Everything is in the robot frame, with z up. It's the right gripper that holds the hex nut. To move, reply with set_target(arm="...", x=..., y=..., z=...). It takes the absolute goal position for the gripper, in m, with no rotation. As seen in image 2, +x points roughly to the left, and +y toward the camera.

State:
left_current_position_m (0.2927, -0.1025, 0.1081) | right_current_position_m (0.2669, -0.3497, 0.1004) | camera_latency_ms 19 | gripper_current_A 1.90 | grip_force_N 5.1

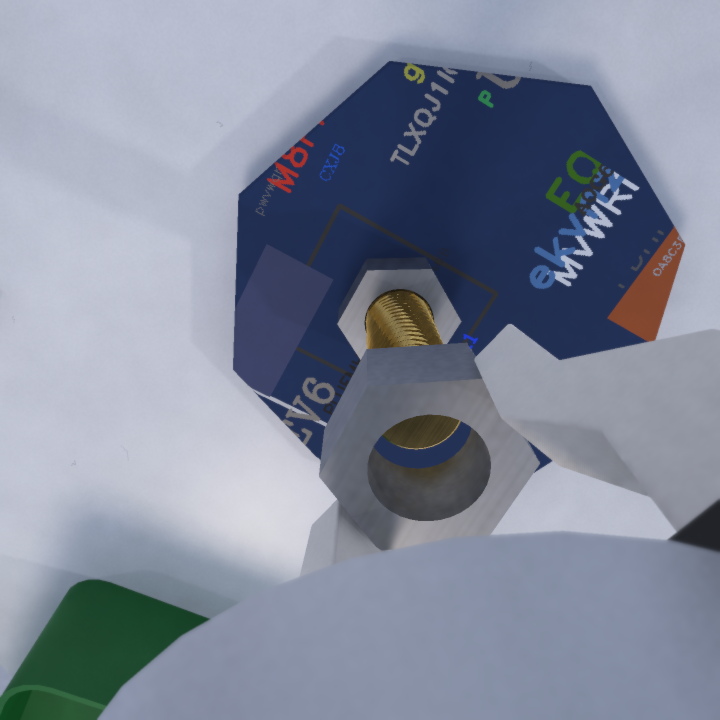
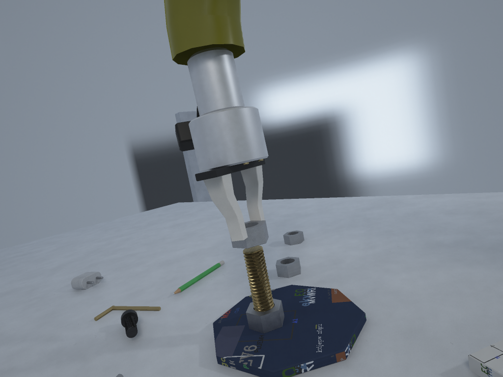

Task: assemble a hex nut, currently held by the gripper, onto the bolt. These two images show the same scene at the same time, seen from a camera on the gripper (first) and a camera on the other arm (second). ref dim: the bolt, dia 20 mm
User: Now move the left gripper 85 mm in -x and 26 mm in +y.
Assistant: set_target(arm="left", x=0.2077, y=-0.0765, z=0.1081)
